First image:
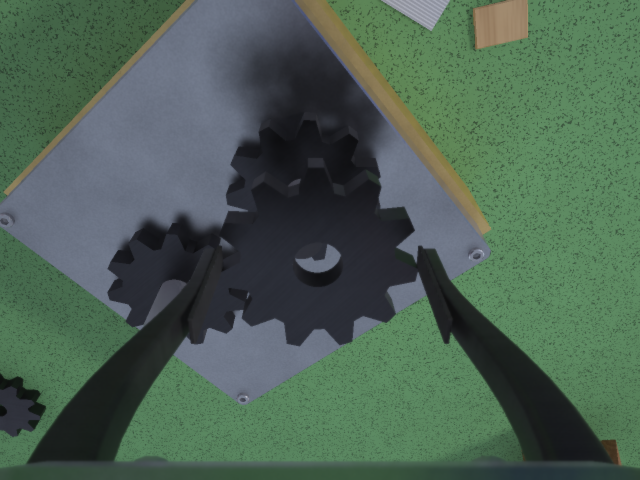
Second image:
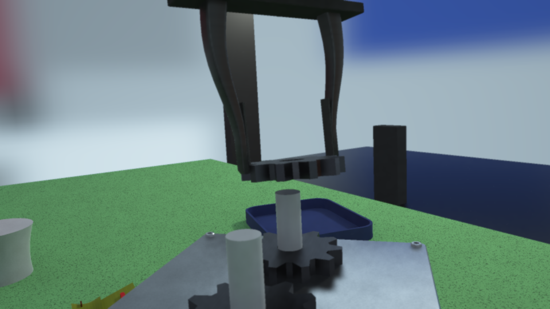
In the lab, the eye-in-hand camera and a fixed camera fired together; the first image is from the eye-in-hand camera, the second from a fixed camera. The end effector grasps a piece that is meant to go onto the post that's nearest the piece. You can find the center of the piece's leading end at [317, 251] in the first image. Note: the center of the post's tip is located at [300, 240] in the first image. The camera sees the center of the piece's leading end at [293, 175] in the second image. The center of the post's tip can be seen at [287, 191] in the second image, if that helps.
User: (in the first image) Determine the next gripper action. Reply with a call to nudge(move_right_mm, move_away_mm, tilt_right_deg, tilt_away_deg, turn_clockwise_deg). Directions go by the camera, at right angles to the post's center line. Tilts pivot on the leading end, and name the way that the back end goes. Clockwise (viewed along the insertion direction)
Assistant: nudge(-5.0, 1.5, -1, 6, 0)
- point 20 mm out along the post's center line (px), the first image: [298, 280]
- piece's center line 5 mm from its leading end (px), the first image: [317, 259]
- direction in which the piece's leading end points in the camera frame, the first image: [-0.02, -0.43, 0.90]
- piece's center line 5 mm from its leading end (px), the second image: [292, 166]
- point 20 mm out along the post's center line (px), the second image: [285, 154]
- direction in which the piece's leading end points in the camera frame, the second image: [0.09, 1.00, 0.03]
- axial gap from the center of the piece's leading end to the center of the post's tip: 8 mm
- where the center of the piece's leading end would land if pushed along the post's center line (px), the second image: [293, 189]
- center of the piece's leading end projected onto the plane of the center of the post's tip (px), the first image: [317, 237]
